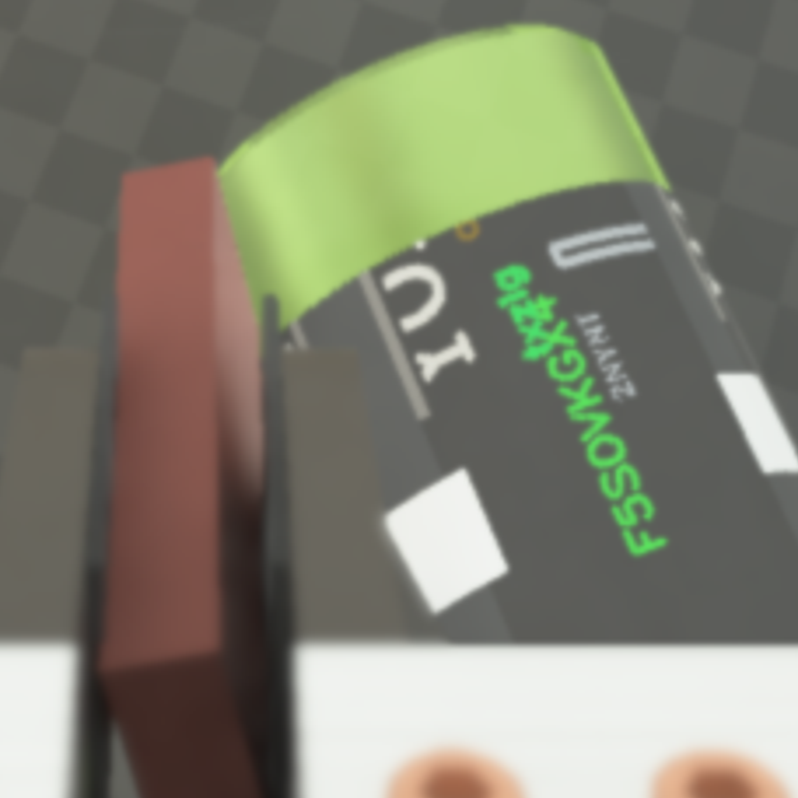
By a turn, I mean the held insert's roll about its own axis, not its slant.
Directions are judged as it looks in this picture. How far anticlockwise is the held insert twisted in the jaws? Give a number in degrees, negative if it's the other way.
12.8
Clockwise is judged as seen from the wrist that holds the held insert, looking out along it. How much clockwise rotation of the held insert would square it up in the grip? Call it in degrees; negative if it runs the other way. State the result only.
12.8
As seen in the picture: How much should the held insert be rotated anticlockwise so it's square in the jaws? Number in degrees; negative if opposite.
-12.8
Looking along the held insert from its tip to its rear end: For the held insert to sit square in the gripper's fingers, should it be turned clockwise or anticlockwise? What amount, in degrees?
anticlockwise, 12.8 degrees
